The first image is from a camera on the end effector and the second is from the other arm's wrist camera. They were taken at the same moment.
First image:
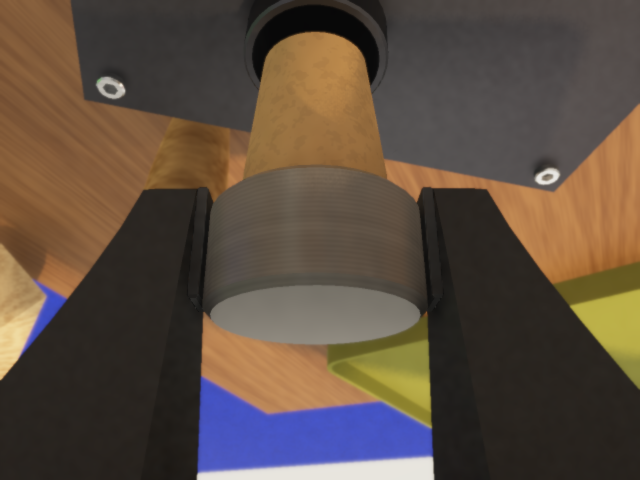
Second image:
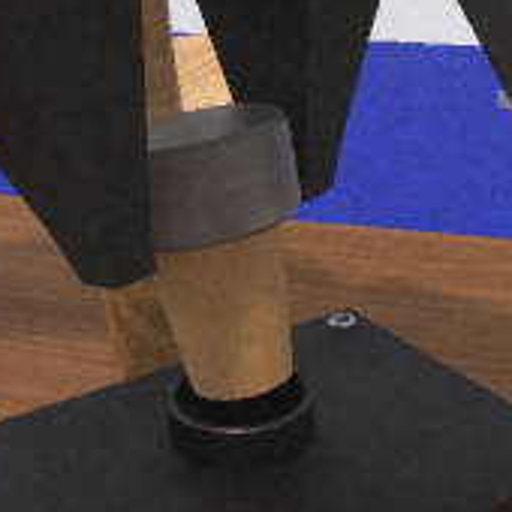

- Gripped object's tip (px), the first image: (314,70)
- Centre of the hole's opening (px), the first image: (315,62)
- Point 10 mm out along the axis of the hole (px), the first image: (313,106)
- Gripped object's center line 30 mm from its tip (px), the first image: (315,250)
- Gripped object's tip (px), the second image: (242,376)
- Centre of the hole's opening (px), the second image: (239,391)
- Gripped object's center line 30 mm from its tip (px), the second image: (202,188)
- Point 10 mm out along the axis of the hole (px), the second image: (236,333)
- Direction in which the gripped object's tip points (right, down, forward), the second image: [0.16, 0.94, 0.29]
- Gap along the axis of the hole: 0.003 m
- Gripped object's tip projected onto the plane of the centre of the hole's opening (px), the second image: (243,393)
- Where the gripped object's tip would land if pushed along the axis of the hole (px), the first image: (315,58)

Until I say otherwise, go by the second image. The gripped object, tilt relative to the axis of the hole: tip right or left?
Right

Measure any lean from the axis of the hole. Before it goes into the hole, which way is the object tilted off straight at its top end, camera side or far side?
Far side

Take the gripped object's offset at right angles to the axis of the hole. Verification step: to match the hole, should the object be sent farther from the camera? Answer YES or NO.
YES

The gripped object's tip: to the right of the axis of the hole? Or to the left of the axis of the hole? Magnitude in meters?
Right, 0.001 m

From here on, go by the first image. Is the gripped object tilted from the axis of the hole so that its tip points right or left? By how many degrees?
Left, 3°

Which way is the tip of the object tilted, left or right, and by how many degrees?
Left, 3 degrees
